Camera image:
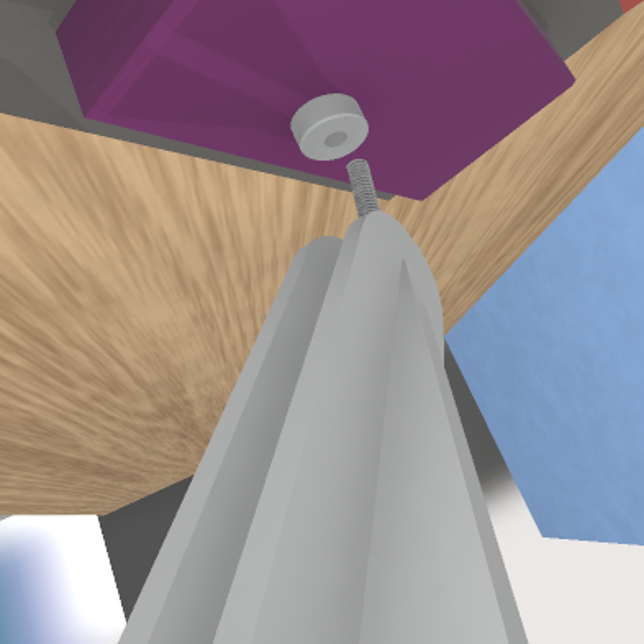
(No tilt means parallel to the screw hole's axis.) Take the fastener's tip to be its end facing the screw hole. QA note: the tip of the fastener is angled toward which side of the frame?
Right
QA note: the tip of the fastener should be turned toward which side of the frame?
Left
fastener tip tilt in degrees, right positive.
10
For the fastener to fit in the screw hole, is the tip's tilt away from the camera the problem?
Yes
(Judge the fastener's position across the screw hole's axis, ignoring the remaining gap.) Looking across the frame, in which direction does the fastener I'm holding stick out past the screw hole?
To the right.
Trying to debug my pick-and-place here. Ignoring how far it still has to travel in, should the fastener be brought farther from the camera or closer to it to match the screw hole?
Closer
